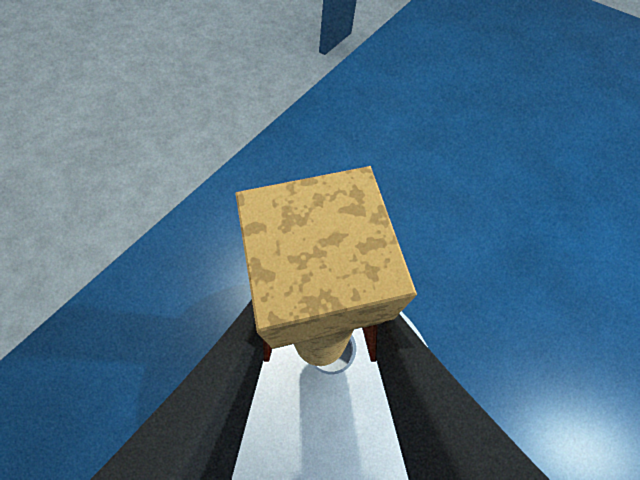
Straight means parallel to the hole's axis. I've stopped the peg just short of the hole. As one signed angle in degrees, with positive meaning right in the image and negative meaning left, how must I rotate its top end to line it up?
5°

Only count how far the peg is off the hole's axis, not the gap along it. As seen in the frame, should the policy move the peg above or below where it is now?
Above

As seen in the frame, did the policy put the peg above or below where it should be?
Below

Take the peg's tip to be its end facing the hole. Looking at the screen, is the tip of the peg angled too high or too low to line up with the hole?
Too high

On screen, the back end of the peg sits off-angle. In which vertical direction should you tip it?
Up

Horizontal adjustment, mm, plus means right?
10.0 mm

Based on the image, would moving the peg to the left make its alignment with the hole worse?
Yes
